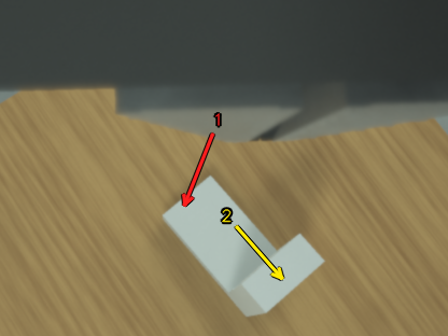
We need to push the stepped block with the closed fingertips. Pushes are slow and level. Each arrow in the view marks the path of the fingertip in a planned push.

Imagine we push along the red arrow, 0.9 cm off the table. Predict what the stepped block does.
It slides, and turns counterclockwise by about 20° (seen from above).
